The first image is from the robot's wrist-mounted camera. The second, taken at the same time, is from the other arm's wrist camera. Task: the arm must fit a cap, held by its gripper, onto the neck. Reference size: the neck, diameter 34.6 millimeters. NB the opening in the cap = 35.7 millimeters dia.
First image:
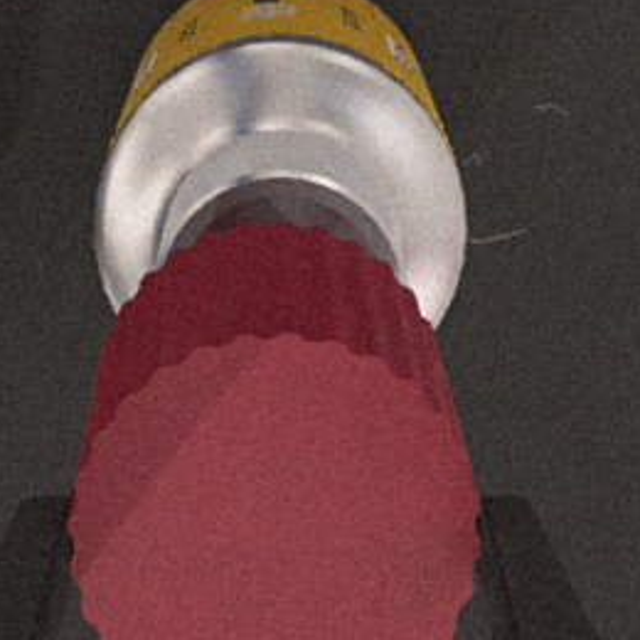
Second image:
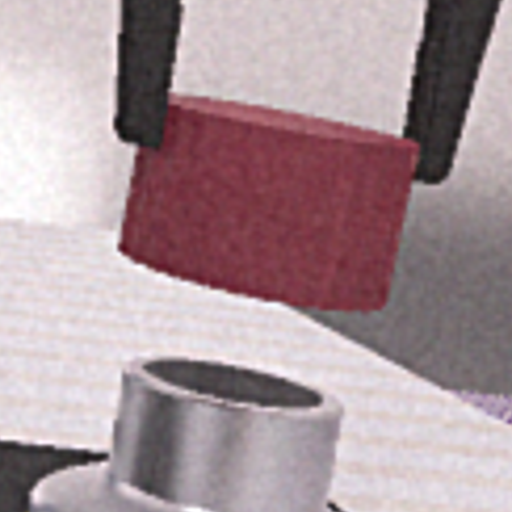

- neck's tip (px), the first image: (280, 300)
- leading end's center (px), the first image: (271, 390)
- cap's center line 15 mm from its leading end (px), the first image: (273, 471)
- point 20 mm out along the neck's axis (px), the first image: (281, 381)
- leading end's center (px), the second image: (249, 274)
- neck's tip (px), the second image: (232, 382)
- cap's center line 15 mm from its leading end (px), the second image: (268, 181)
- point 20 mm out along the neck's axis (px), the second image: (253, 259)
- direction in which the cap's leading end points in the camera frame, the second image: [-0.17, 0.98, 0.11]
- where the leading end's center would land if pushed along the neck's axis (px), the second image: (231, 385)
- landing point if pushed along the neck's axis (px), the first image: (271, 317)
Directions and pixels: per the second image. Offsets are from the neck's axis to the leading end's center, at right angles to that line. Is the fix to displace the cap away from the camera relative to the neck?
Yes
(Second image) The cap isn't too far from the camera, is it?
No, it isn't.
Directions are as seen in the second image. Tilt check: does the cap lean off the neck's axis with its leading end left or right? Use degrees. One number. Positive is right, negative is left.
-2
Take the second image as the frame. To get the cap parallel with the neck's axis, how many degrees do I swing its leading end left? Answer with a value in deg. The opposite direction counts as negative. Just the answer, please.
-2
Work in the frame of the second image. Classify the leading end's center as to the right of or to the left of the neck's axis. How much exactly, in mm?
0.2 mm left
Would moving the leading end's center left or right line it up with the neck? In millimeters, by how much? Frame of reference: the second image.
0.2 mm right
